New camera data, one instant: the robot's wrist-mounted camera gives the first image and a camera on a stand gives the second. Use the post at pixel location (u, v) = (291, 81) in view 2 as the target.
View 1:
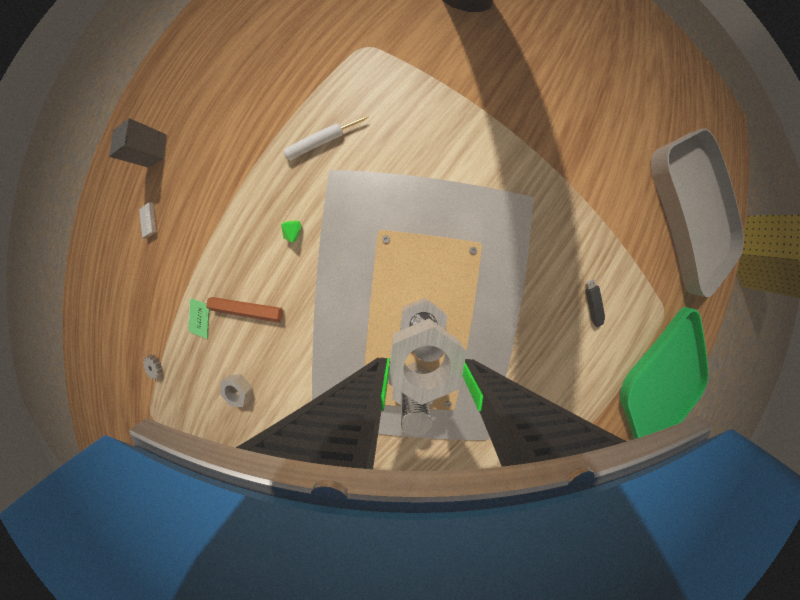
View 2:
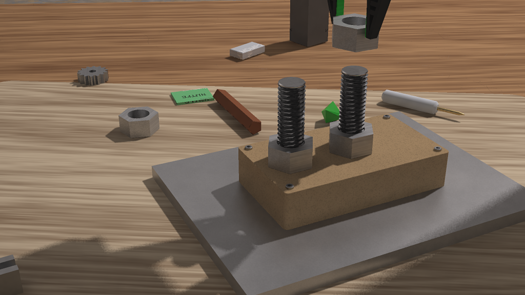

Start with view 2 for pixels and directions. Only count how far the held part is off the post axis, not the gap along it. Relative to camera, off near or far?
Far
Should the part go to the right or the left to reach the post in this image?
The left
